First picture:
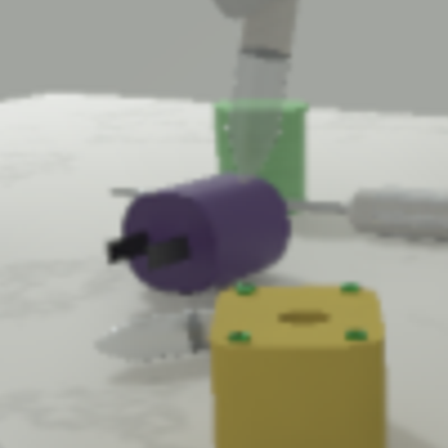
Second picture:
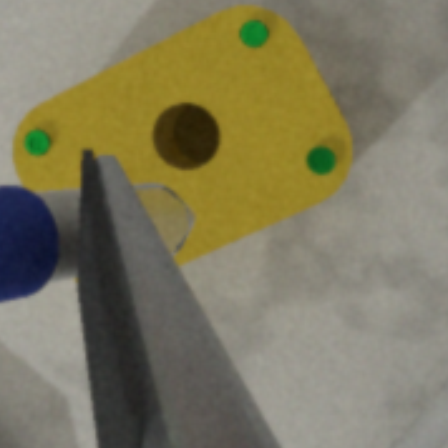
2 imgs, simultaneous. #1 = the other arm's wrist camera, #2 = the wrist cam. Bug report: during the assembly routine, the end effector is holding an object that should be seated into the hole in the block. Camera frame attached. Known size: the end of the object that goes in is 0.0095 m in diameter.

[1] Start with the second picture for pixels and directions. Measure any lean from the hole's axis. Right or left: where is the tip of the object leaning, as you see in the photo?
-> right
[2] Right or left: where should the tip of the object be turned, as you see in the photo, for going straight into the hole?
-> left
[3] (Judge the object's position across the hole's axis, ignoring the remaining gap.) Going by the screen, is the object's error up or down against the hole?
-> The error is down on the screen.
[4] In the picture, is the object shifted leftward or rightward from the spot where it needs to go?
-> It's shifted rightward.
